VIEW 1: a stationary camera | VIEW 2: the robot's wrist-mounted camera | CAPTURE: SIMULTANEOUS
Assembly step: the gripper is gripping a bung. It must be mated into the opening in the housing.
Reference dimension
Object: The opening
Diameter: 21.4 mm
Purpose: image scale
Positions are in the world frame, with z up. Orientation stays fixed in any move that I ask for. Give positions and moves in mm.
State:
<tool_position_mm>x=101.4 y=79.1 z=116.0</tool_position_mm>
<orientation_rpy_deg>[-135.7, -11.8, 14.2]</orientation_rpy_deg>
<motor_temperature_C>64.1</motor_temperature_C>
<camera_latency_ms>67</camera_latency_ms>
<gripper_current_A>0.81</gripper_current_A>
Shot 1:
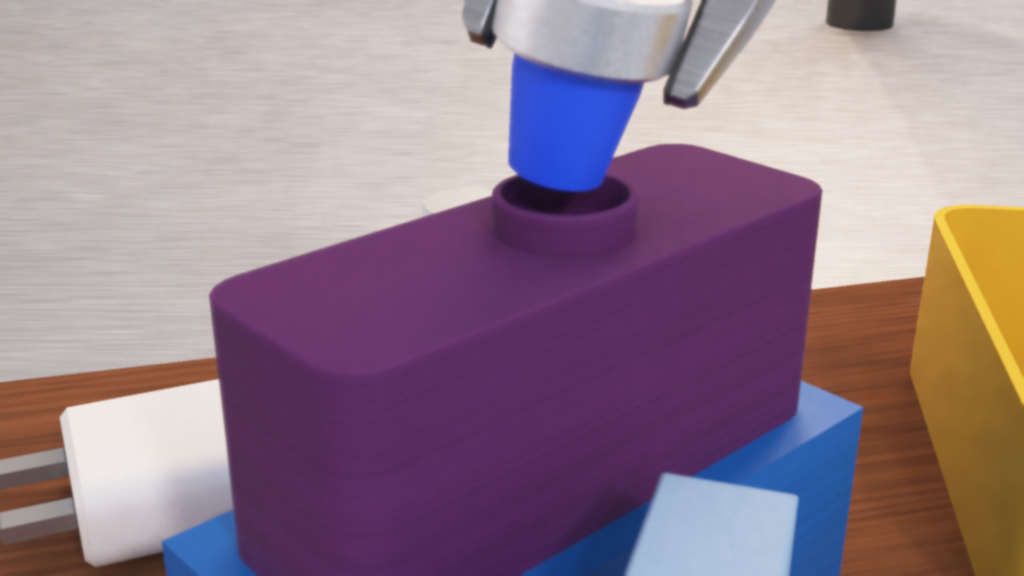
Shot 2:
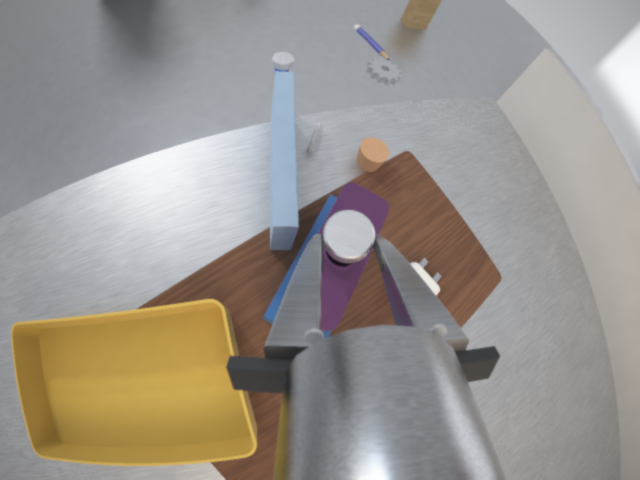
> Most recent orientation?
[-135.7, -11.8, 14.2]
